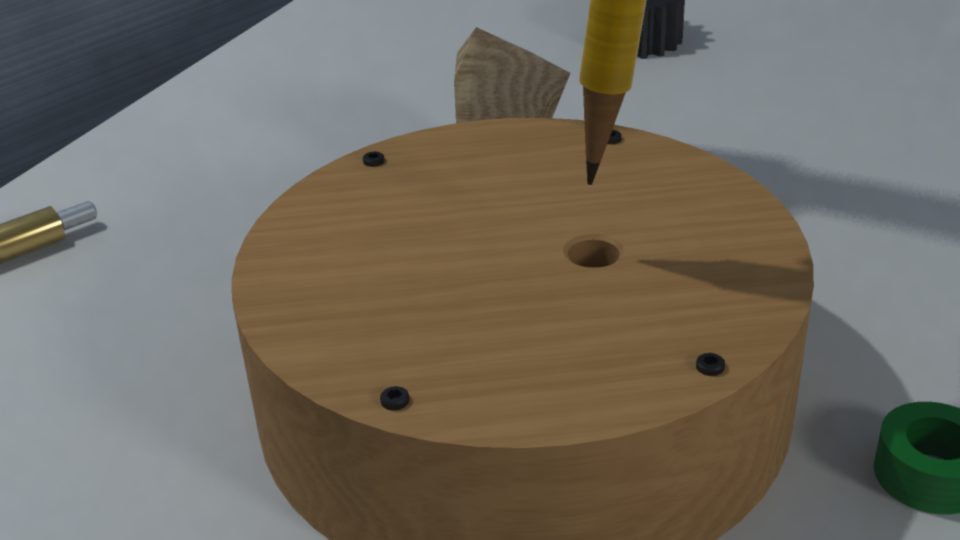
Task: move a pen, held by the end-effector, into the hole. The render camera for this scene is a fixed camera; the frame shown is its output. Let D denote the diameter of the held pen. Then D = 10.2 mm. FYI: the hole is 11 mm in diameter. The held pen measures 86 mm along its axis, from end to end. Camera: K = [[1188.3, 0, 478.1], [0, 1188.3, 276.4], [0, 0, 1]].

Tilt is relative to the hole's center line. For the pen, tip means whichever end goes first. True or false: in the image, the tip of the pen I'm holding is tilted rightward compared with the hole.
False
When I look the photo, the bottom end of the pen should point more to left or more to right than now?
right
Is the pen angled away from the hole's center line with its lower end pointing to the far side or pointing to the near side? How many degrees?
1° to the near side
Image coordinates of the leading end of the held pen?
(589, 183)
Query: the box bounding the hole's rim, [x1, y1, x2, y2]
[567, 236, 619, 265]
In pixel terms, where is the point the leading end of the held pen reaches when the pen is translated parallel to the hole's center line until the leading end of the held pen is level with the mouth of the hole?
(588, 251)
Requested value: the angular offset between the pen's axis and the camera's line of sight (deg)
61
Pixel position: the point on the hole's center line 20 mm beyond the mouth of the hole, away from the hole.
(594, 167)
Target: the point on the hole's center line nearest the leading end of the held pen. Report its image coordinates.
(594, 183)
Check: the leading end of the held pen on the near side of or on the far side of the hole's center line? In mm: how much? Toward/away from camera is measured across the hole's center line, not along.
0.3 mm to the near side
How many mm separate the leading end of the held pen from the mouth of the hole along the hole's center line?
16.4 mm
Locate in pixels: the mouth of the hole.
(593, 250)
